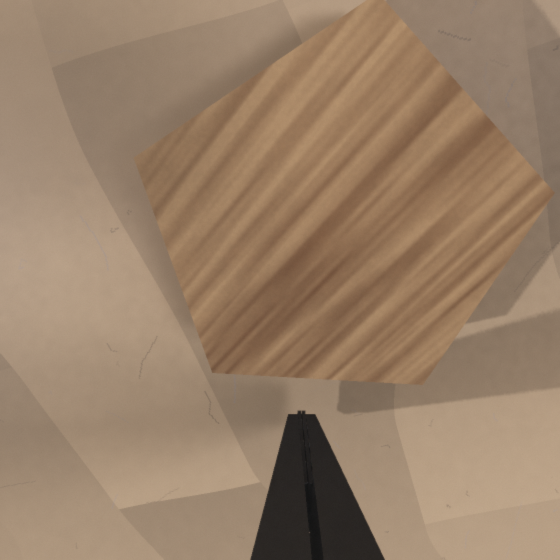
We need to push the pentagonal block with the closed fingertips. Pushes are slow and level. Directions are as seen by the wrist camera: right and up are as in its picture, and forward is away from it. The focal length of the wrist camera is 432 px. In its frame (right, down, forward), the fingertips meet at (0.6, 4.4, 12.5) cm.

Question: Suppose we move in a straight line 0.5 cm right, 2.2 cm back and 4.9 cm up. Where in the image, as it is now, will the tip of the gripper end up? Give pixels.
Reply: (324, 257)

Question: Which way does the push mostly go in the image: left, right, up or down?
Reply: up

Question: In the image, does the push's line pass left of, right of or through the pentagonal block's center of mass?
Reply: Through it

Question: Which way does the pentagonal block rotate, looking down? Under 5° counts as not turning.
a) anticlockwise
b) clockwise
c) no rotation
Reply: c

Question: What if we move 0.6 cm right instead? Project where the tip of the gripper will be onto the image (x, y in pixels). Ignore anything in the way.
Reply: (320, 431)

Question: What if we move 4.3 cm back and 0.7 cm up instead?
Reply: (310, 475)
